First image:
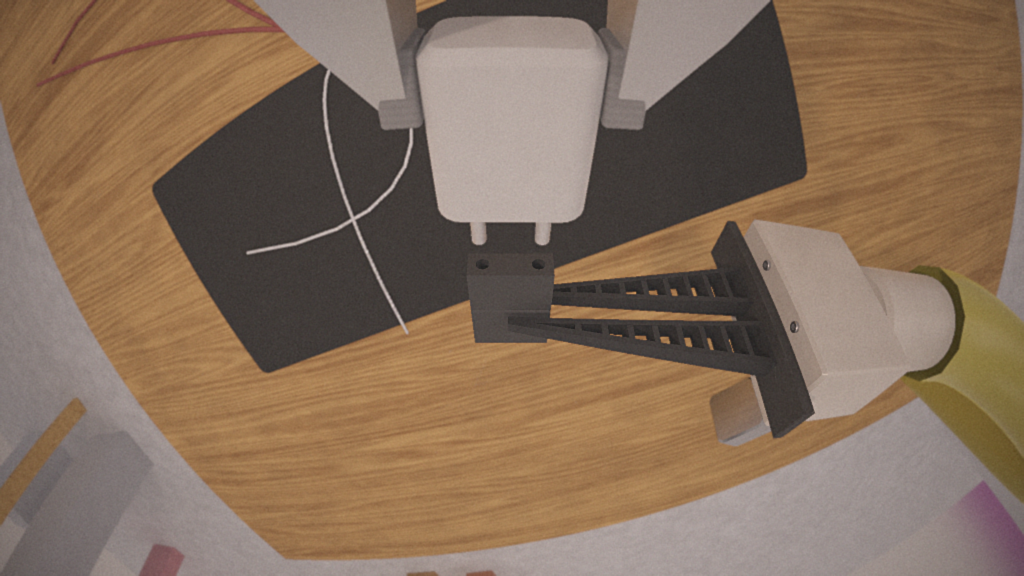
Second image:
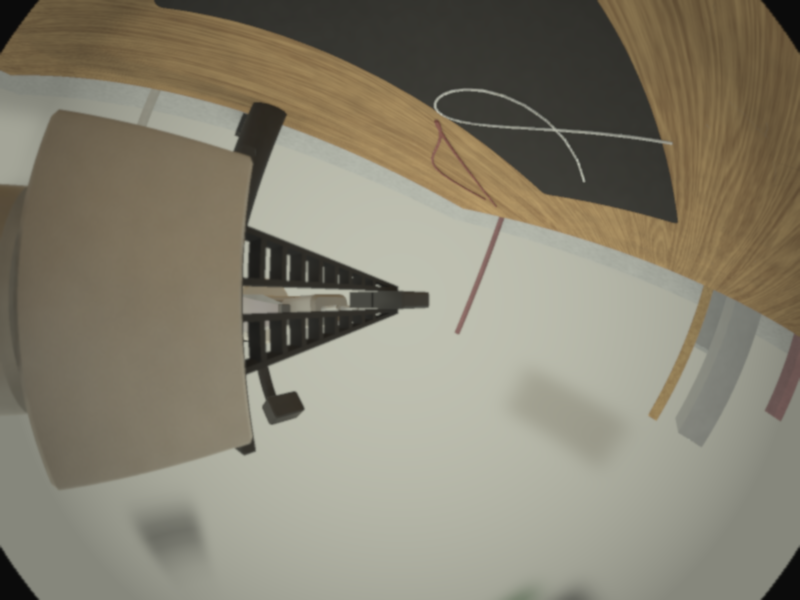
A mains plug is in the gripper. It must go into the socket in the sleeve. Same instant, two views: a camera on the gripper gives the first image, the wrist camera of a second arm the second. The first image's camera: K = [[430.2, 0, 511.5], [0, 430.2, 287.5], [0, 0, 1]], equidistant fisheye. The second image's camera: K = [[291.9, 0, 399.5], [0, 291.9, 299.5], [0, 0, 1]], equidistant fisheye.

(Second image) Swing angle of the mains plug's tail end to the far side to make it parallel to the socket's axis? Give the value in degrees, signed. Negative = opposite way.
0
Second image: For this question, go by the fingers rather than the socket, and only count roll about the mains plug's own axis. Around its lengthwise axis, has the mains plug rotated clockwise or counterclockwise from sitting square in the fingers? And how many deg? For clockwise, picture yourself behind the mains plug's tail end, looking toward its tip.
0 degrees
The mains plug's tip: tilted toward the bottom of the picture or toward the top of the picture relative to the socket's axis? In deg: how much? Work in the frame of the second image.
up, 5 degrees
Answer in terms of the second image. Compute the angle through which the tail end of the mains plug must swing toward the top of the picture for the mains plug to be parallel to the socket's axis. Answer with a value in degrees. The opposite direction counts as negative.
5
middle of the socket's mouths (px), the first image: (510, 264)
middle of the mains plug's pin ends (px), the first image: (510, 240)
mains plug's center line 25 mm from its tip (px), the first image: (511, 177)
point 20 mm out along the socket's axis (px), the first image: (510, 219)
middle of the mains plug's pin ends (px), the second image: (348, 307)
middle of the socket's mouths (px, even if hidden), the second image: (365, 300)
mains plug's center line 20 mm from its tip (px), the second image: (330, 309)
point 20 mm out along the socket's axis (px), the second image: (345, 300)
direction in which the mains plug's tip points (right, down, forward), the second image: [0.81, -0.09, -0.58]
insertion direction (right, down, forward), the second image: [0.81, 0.00, -0.59]
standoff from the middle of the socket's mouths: 16.2 mm
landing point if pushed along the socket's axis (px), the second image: (365, 307)
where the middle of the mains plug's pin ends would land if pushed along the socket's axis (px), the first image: (510, 275)
